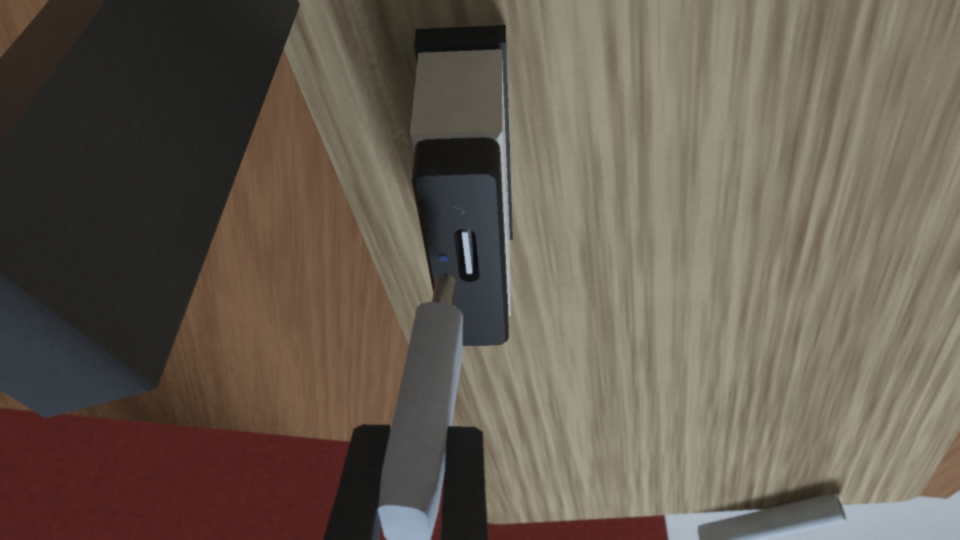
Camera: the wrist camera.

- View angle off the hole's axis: 52°
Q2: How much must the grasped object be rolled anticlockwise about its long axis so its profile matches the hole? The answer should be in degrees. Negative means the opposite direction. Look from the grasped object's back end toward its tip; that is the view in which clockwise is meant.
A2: 4
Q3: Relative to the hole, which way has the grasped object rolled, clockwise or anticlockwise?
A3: Clockwise
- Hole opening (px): (467, 256)
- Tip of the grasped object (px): (446, 299)
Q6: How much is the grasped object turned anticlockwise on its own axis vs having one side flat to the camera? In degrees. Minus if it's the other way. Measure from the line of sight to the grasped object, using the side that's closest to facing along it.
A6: 7
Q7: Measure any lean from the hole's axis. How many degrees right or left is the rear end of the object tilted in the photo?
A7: 6° left.
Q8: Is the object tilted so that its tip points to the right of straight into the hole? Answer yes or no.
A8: yes
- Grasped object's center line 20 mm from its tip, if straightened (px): (442, 384)
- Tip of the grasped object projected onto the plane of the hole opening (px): (448, 260)
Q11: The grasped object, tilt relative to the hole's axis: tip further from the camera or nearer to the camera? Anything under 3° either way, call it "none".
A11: none
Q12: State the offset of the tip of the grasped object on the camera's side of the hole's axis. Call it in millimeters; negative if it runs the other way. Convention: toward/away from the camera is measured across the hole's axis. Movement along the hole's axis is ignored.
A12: -1.6
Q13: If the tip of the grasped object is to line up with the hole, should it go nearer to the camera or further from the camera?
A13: Nearer
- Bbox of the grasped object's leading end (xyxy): [436, 272, 456, 323]
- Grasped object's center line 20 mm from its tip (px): (431, 382)
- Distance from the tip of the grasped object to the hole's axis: 4.3 mm
